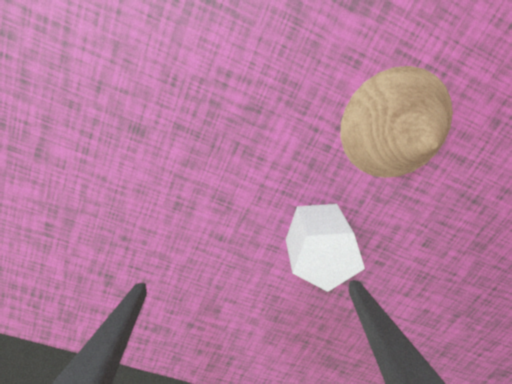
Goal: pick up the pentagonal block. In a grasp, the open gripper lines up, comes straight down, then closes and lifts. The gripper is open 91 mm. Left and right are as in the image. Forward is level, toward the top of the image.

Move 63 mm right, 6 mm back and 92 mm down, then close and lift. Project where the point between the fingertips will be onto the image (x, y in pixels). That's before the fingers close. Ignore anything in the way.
[336, 206]

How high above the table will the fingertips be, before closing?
19 mm

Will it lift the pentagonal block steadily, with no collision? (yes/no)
no

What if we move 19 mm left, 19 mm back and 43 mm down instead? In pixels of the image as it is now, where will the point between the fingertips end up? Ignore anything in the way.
[216, 264]

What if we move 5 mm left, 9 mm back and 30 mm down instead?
[238, 263]

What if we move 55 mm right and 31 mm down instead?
[350, 246]
